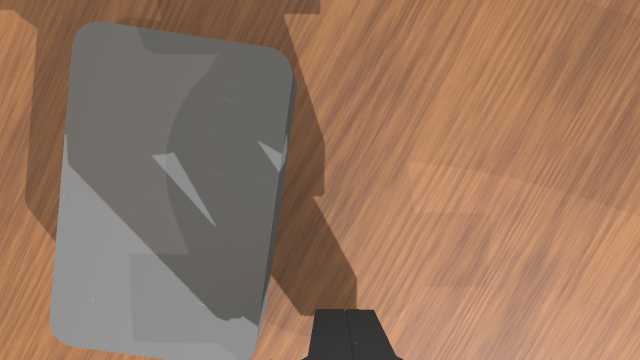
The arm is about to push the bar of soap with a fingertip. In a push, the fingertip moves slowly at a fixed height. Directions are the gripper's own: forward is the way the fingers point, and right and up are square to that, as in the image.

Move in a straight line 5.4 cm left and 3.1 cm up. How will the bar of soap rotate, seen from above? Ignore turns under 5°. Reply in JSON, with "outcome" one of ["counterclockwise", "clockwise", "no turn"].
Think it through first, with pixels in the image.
The push goes from (344, 329) to (179, 235).
In the image, it goes mostly left.
The center of mass is at (182, 195). Projected to the push's height, it's at (188, 192).
The push's line passes below the center of mass.
Pushing left, below the center of mass, turns it clockwise.
Answer: {"outcome": "clockwise"}
